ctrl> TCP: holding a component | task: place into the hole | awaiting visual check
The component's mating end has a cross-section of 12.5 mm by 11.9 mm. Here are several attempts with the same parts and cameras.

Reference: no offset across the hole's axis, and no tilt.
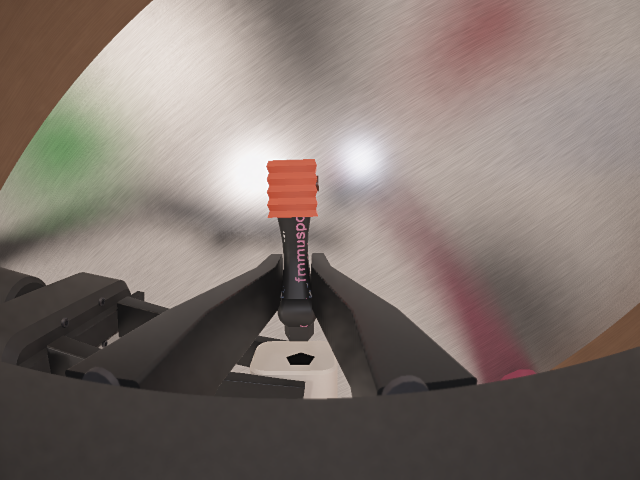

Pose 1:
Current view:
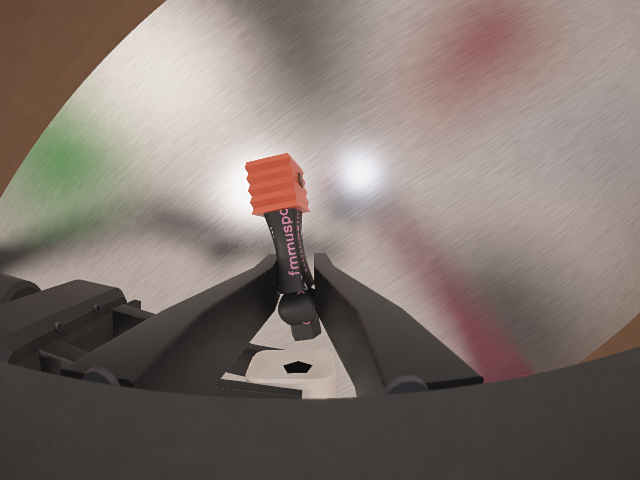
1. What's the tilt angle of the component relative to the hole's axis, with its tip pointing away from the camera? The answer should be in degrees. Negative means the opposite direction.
-7

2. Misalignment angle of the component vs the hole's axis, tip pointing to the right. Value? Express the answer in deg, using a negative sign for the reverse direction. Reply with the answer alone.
8

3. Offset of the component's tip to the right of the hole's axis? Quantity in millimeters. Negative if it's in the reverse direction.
4.1

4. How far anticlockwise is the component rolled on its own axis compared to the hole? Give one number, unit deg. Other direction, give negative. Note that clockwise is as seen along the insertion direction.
-7
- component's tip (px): (306, 336)

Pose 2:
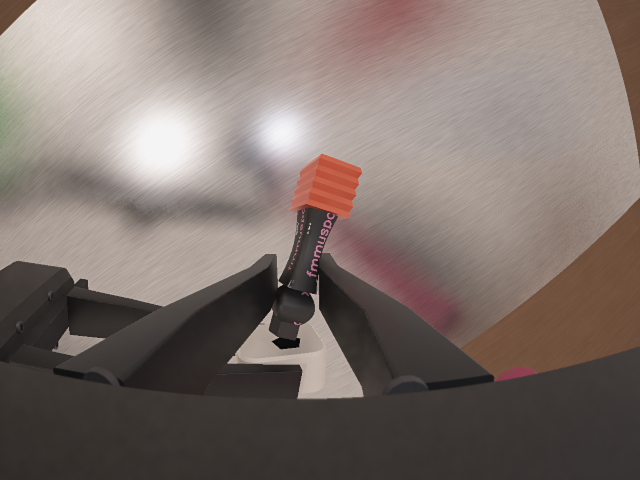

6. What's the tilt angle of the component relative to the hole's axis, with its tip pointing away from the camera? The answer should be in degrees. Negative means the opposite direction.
-15

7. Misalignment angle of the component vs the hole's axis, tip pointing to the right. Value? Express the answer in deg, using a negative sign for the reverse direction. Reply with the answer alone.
-15

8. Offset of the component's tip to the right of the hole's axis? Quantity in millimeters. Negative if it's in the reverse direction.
-1.4

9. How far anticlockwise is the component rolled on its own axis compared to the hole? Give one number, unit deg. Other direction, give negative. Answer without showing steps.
-3
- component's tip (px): (283, 335)

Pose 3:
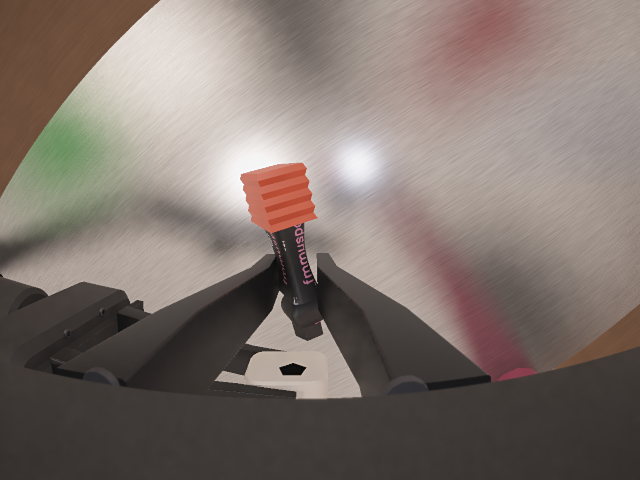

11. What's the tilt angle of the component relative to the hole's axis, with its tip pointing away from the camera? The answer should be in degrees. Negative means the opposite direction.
8

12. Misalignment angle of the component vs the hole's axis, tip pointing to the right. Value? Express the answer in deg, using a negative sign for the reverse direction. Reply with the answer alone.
12

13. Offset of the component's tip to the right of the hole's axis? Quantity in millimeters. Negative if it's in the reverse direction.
8.7

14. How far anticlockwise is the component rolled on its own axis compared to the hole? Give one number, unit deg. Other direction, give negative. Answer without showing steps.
23
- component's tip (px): (310, 332)
